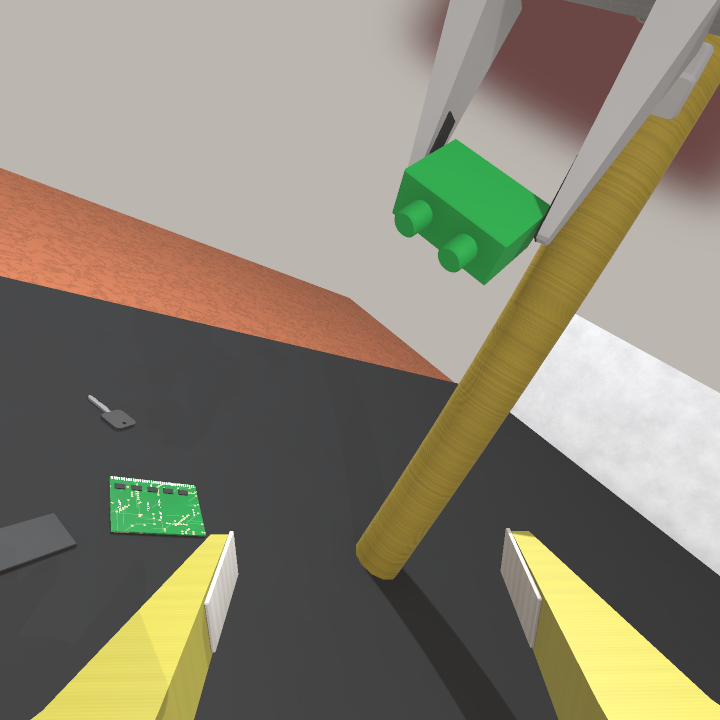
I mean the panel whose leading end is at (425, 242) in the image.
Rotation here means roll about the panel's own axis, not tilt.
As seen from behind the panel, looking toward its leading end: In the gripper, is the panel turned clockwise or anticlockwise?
anticlockwise
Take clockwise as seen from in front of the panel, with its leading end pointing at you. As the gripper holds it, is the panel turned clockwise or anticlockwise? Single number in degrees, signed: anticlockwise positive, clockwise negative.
-10
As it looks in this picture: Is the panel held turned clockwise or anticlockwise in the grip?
clockwise
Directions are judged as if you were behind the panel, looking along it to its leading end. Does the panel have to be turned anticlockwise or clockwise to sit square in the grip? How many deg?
10 degrees clockwise
